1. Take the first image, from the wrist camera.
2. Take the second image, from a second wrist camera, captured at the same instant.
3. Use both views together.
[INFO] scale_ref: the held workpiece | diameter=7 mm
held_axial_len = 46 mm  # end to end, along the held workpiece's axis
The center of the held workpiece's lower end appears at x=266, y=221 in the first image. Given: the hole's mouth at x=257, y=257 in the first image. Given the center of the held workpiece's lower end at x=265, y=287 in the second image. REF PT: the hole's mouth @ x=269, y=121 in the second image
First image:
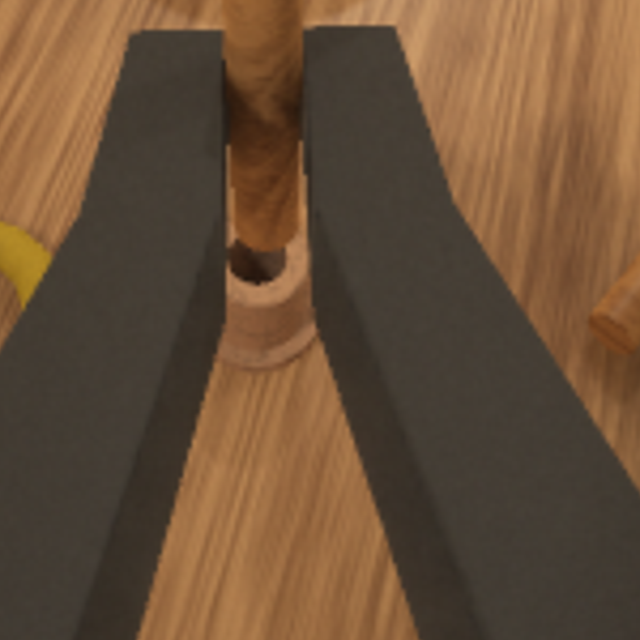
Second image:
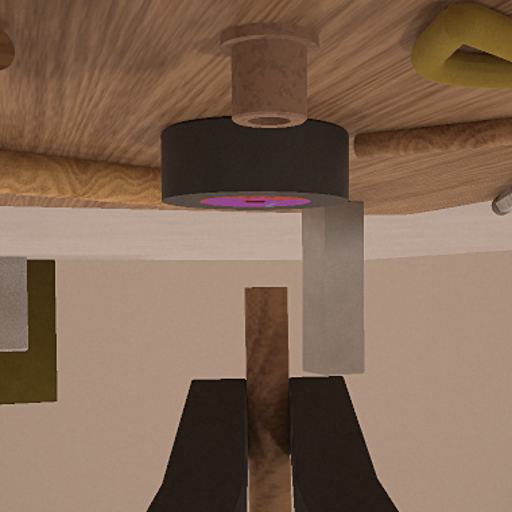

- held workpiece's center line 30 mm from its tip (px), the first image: x=263, y=45
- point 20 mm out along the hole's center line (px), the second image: x=270, y=235
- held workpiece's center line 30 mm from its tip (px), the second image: x=269, y=469
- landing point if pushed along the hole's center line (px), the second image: x=264, y=106
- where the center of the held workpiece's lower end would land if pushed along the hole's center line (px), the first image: x=265, y=345
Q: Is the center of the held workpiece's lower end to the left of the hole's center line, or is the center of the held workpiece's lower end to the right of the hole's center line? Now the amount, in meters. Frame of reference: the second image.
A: left, 0.0008 m
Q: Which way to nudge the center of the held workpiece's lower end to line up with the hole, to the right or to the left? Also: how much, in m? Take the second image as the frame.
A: right, 0.0008 m
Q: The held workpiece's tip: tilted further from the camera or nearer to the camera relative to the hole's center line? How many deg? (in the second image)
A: nearer, 1.1 deg
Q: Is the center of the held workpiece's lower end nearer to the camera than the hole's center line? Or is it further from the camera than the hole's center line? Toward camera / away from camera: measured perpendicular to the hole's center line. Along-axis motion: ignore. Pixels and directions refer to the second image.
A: nearer
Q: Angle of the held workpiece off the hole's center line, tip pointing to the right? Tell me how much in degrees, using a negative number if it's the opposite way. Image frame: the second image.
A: -0.8
